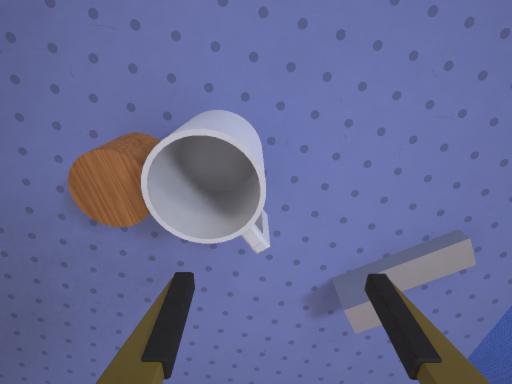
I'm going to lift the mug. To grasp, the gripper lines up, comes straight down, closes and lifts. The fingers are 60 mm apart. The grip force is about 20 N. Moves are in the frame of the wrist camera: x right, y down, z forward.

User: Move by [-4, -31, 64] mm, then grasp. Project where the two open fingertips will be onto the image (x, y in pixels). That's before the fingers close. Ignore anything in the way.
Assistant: [212, 191] and [314, 192]

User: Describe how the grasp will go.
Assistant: The fingers miss it, and close on air.
